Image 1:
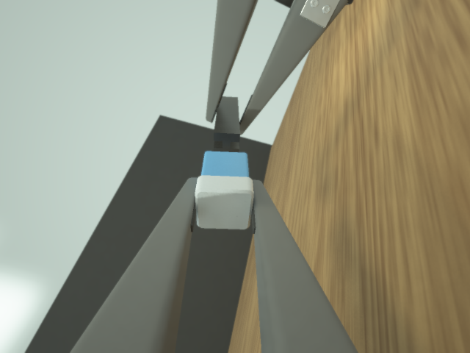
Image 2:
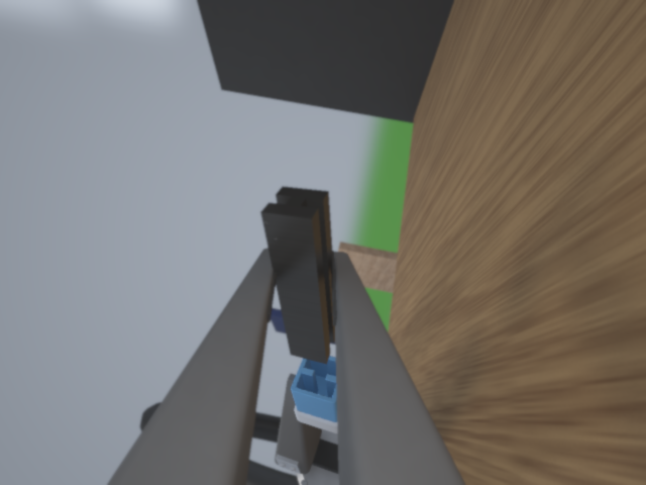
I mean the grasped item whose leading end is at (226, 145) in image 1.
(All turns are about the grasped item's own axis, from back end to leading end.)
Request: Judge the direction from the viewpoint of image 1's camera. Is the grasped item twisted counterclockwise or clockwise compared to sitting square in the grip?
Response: counterclockwise
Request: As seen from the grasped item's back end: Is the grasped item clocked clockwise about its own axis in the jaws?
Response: yes
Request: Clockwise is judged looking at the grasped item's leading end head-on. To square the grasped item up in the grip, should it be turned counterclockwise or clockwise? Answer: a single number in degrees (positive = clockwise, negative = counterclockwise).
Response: +19
